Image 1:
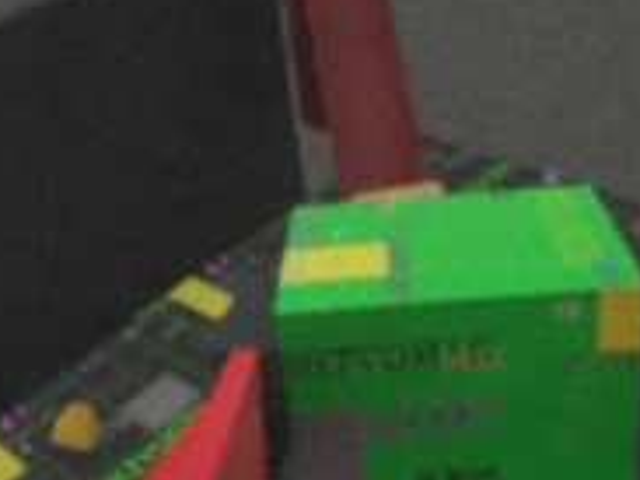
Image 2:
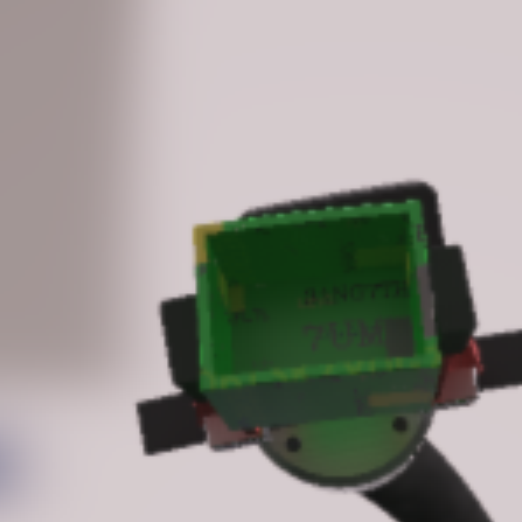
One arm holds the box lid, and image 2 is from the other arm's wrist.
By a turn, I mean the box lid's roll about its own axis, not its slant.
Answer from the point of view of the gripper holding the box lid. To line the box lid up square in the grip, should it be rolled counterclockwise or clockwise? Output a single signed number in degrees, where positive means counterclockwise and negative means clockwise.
-5.0
